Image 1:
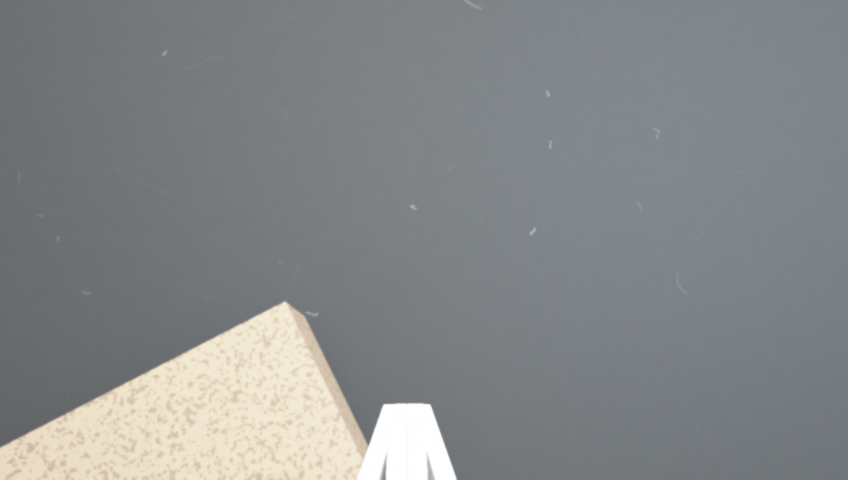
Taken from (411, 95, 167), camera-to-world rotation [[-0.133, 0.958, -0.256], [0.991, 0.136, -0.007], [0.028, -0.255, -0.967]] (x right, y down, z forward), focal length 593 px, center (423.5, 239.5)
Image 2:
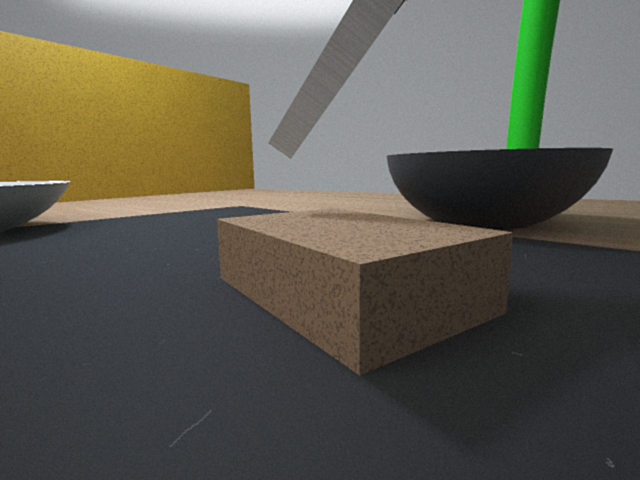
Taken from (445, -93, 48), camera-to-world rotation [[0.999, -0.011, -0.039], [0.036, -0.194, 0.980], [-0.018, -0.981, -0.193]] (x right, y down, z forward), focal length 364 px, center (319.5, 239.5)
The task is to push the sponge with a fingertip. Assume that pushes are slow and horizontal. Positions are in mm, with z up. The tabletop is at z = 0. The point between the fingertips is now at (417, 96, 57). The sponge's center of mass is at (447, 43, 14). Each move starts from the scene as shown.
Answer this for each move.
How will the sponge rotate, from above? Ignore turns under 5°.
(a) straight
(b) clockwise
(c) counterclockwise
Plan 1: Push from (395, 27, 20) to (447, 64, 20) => b
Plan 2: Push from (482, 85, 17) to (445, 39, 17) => a
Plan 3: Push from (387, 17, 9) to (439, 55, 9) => b
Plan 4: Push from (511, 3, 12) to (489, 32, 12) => c
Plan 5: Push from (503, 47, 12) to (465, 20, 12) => b
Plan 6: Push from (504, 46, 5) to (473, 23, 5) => b
